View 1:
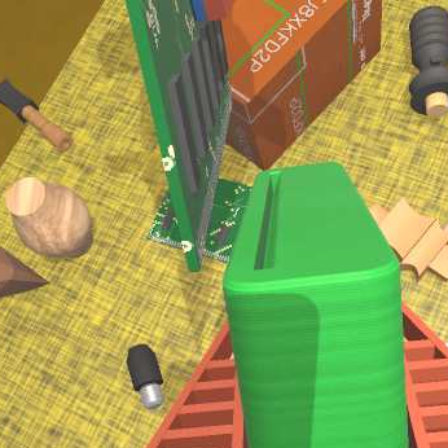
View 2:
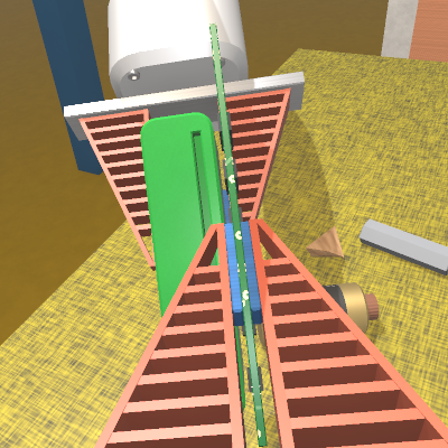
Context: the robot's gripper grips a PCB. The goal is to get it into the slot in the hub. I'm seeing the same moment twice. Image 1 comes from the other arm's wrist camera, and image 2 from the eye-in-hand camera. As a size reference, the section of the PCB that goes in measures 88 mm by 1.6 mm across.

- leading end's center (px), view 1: [217, 162]
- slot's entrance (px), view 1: [270, 204]
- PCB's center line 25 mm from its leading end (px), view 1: [193, 30]
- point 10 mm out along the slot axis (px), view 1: [264, 155]
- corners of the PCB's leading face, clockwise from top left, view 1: [226, 106], [232, 105], [201, 264], [190, 266]
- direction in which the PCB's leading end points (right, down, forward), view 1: [0.13, 0.82, 0.56]
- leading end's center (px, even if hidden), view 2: [241, 262]
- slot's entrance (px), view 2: [211, 265]
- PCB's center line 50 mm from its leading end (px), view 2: [236, 224]
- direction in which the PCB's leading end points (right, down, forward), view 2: [0.13, 0.22, 0.97]
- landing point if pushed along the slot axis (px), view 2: [240, 260]
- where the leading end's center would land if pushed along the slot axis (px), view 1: [224, 210]

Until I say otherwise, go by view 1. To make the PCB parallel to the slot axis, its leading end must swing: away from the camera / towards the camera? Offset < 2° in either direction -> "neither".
towards

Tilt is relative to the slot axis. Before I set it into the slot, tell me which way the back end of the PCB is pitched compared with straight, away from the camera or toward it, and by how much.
Toward the camera by 13°

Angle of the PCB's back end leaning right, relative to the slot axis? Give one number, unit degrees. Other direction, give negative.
-1
